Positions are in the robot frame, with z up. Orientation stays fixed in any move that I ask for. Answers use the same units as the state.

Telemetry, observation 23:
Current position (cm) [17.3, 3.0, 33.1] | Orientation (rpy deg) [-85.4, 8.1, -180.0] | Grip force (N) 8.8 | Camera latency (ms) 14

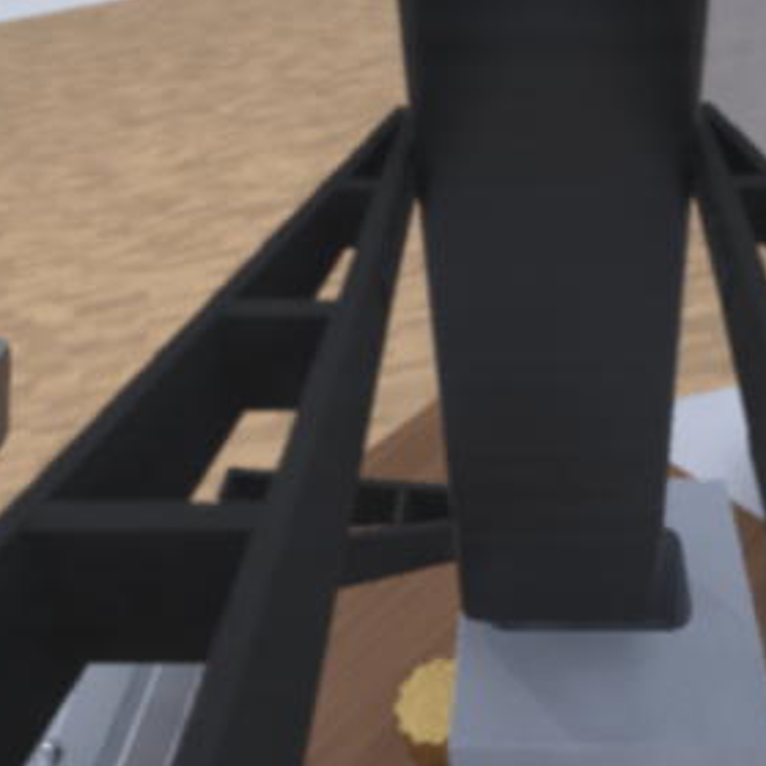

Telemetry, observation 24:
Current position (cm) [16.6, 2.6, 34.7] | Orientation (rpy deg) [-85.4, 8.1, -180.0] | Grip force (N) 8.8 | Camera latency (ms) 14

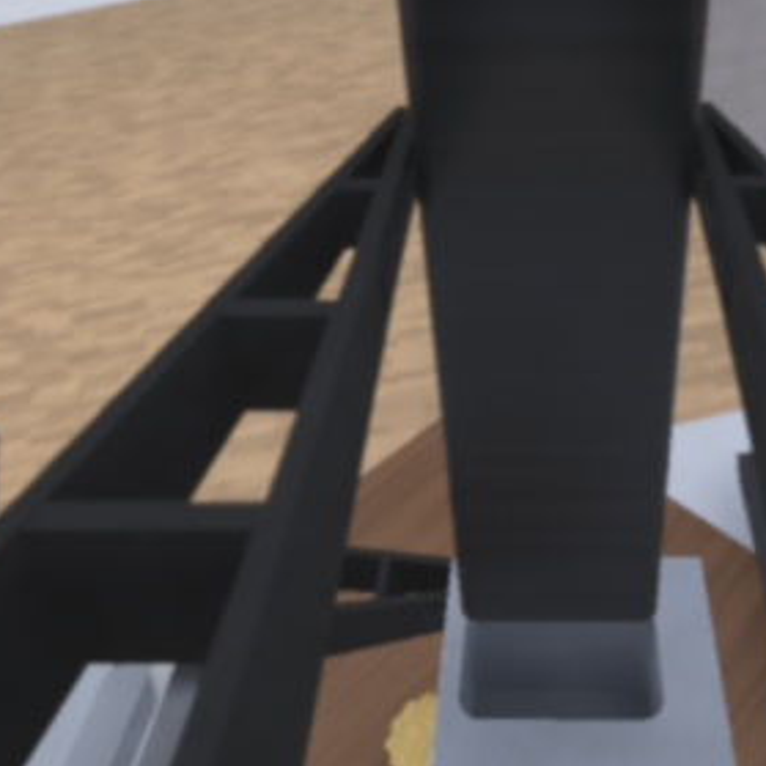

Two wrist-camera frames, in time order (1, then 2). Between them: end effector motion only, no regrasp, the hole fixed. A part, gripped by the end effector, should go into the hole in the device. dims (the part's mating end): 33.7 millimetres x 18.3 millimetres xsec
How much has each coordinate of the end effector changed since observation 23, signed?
[-0.7, -0.4, 1.6]
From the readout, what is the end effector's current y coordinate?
2.6
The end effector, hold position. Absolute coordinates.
[16.6, 2.6, 34.7]
